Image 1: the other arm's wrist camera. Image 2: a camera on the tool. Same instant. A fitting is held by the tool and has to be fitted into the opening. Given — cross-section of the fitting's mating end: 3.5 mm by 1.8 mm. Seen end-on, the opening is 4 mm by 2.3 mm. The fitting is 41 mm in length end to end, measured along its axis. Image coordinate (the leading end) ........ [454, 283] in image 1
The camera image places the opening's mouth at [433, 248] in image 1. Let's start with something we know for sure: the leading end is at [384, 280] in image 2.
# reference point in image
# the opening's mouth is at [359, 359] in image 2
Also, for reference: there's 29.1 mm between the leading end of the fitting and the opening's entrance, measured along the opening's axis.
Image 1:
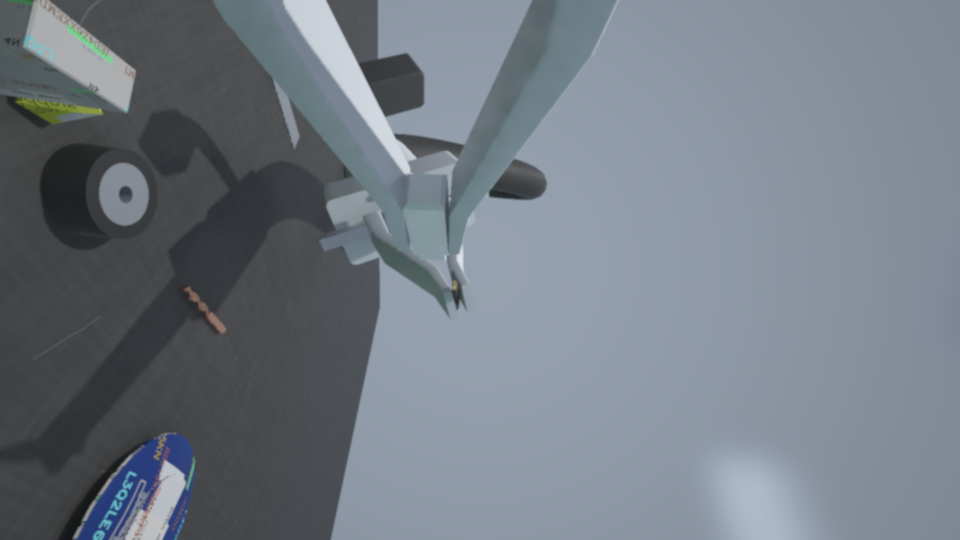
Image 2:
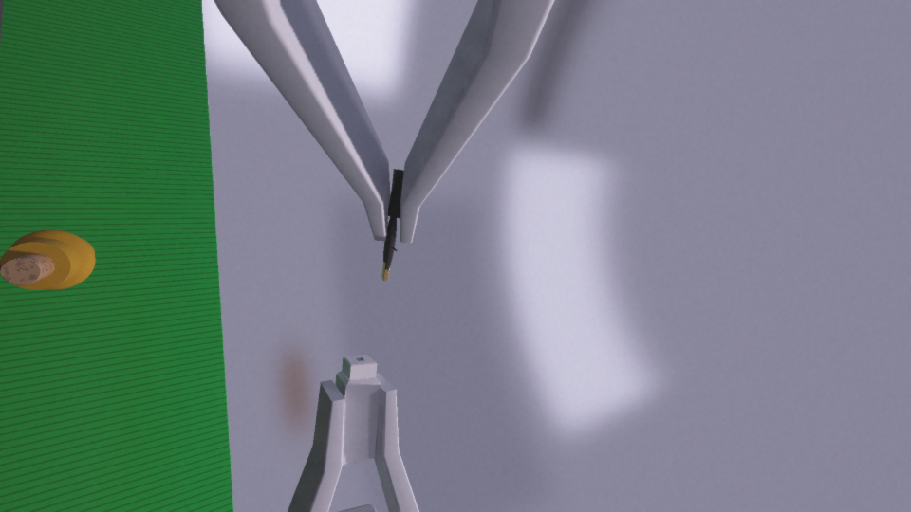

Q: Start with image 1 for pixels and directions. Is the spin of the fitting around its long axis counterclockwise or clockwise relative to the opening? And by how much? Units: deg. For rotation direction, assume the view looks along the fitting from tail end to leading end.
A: Unclear from this view: somewhere between 32° clockwise and 2° clockwise. A closer look or another angle would help.
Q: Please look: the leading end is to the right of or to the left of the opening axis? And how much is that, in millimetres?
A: Right, 6.8 mm
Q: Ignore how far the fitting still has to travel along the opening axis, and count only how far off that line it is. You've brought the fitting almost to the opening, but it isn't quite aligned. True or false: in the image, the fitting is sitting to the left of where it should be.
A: False
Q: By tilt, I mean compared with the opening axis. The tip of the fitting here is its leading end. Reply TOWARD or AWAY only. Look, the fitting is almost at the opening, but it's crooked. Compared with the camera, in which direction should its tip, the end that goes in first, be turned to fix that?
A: AWAY
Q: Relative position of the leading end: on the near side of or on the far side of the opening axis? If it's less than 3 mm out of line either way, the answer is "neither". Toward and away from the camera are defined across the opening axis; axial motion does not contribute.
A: neither
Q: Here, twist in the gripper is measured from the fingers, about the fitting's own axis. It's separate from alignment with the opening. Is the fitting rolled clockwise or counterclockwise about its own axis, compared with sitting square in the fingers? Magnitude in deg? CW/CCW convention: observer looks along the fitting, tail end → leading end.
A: Hard to tell from this view: somewhere between 12° counterclockwise and 42° counterclockwise. I'd look again from closer, or from another side.
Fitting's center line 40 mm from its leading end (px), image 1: [455, 301]
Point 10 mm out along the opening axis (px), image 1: [435, 260]
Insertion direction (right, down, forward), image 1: [0.04, -0.47, -0.88]
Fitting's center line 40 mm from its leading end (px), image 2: [399, 173]
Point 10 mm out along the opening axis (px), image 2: [362, 331]
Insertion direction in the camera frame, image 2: [-0.08, 1.00, -0.02]
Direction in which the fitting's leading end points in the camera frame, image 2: [-0.17, 0.97, 0.16]
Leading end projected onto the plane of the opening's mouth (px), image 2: [377, 357]
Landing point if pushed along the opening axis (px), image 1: [452, 250]
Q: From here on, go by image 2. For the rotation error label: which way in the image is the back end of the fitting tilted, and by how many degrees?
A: Right, 3°
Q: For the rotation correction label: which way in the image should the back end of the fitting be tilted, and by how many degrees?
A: Left, 3°
